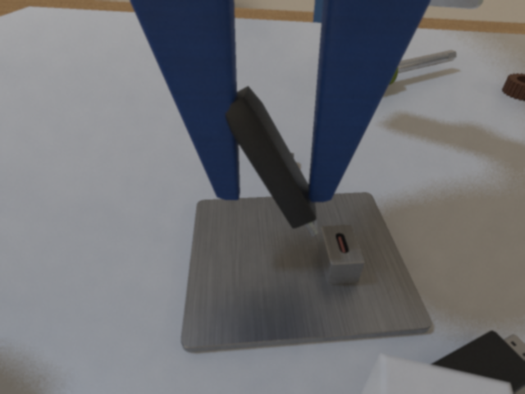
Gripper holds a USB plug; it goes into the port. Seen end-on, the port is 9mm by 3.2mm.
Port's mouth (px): [342, 242]
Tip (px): [314, 228]
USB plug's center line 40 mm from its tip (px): [249, 120]
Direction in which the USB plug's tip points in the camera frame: [0.48, 0.76, 0.44]
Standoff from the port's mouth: 8 mm
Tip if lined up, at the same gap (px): [345, 226]
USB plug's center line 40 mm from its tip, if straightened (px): [329, 113]
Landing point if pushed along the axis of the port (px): [311, 244]
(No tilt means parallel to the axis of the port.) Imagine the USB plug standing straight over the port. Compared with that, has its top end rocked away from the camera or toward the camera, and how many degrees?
Away from the camera, 2 degrees.
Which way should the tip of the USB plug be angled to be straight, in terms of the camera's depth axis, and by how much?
Away from the camera, 2°
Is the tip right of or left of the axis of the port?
Left
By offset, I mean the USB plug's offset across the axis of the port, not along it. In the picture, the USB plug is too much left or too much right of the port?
Too much left
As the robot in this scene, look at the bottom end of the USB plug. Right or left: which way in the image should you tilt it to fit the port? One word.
left
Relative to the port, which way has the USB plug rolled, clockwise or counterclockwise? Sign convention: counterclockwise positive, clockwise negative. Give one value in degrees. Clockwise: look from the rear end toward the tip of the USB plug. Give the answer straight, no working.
-6
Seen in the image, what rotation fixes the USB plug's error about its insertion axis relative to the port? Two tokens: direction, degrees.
anticlockwise 6
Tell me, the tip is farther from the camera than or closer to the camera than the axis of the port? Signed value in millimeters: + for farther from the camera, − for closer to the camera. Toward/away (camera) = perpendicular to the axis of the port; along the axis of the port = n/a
-3
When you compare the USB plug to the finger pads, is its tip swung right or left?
Right
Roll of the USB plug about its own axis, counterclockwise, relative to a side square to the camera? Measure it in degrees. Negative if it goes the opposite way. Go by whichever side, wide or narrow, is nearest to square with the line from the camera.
-16
